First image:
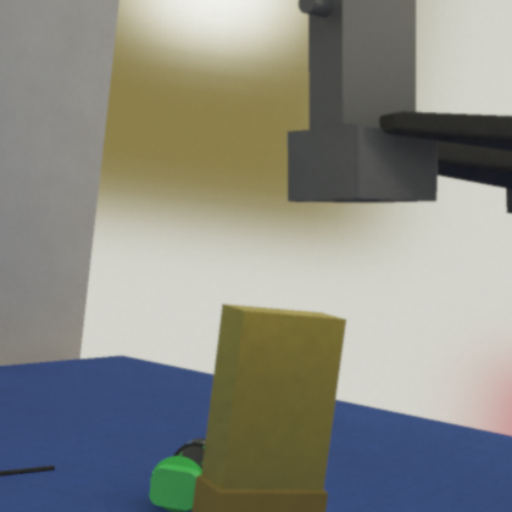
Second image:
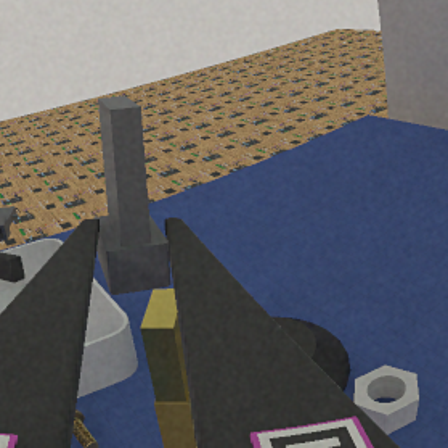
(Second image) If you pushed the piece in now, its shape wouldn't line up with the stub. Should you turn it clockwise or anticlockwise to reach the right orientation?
Turn it clockwise.

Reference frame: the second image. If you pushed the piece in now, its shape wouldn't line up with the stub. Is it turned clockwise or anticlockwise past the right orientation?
It's turned anticlockwise past it.

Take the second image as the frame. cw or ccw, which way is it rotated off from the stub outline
ccw

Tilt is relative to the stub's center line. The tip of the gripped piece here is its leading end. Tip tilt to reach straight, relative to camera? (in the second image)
5.5° away from the camera.

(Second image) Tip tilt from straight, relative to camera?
5.5° toward the camera.

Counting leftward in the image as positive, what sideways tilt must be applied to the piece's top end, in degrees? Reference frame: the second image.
5.6°

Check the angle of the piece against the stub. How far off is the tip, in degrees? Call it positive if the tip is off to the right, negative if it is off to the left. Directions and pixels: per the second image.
-5.6°

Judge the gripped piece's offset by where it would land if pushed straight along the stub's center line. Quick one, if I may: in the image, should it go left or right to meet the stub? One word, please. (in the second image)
right

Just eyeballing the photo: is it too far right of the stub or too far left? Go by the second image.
It's too far left.

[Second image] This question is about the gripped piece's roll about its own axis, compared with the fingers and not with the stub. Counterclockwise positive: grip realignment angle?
-10.5°

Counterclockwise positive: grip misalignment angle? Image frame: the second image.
+10.5°

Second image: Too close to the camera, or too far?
Too close.

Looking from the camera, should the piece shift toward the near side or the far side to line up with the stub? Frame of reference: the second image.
Far side
